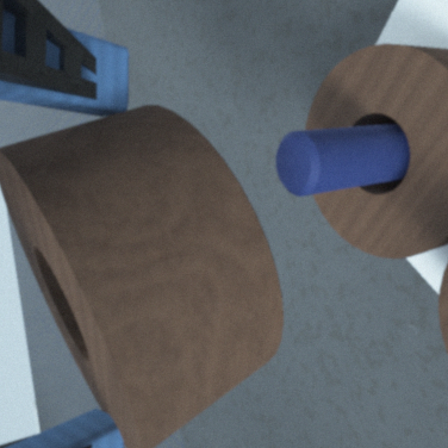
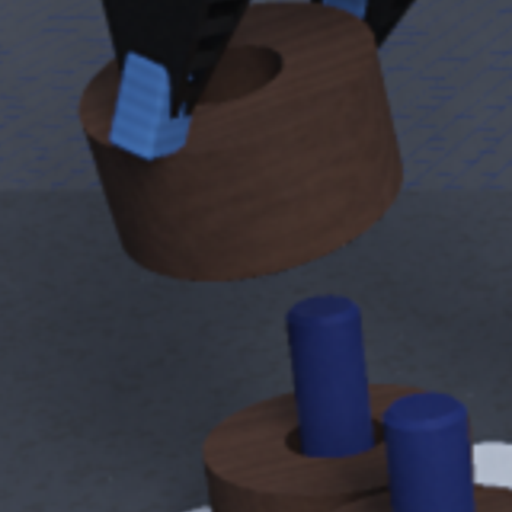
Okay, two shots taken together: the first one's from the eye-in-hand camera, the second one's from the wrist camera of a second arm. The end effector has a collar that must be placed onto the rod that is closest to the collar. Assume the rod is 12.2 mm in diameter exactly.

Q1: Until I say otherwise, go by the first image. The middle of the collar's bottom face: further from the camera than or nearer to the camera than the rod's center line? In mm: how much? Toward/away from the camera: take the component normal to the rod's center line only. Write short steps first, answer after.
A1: The first image: leading end at (190, 238), rod at (292, 164)
The second image: leading end at (260, 200), rod at (321, 306)
Let g be the gap along the axis, d the offset away from the first image's camera, and s the offset downward in the first image
s ≈ 9.8 mm
In the first image it looks 17.9 mm out along the axis: 0.77 g + 0.64 d - 0.05 s = 17.9
In the second image it looks -7.5 mm across the axis (right is positive): -0.91 d - 0.42 s = -7.5
Solving: g = 20.8 mm, d = 3.7 mm
Final answer: 3.7 mm further

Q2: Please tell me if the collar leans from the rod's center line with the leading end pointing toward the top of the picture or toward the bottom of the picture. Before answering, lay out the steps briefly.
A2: Leading end at (190, 238)
20 mm back along its center line: (70, 298)
If it were straight, that would be at (61, 265)
The difference has a component of 34.3 px toward the bottom of the picture
At about 7.19 px/mm, that's 34.3 / 7.19 = 4.8 mm
Its rear end leans asin(4.8 / 20) = 14° that way, so its leading end points toward the top of the picture
Final answer: Up

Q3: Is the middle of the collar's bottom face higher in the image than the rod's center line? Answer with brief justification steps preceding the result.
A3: Leading end at (190, 238), rod at (292, 164)
Gap along the axis ≈ 20.8 mm
Pushed straight on, it lands at (288, 218)
Its miss has a component of 52.4 px toward the bottom of the picture
Scale that way ≈ 5.35 px/mm
Offset = 52.4 / 5.35 = 9.8 mm
Final answer: No

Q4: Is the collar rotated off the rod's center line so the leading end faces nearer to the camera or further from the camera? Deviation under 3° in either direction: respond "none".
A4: none
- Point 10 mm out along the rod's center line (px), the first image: (247, 170)
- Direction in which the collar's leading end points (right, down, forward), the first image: [0.77, -0.36, 0.53]
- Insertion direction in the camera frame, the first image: [0.82, -0.12, 0.56]
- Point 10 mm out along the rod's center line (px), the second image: (315, 246)
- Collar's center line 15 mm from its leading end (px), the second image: (236, 113)
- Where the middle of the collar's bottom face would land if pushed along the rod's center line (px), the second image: (276, 327)
